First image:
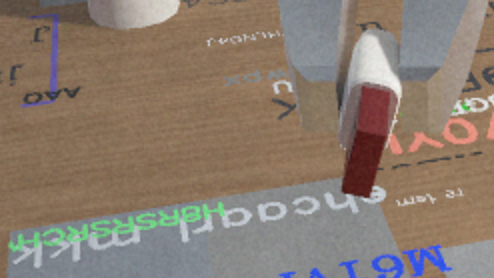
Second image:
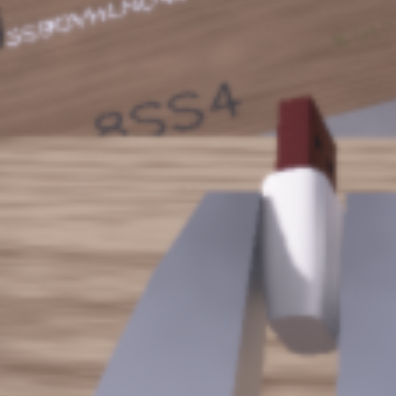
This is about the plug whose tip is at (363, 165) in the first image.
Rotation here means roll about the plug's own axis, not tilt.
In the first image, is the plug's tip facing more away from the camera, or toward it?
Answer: toward
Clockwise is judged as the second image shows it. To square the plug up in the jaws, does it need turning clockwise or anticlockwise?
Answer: clockwise
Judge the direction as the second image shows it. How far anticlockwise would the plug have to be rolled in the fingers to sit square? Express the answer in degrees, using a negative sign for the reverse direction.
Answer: -15
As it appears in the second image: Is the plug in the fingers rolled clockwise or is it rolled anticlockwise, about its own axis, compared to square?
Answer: anticlockwise
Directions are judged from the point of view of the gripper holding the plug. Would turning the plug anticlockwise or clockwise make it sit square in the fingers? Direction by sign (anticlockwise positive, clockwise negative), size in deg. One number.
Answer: -15
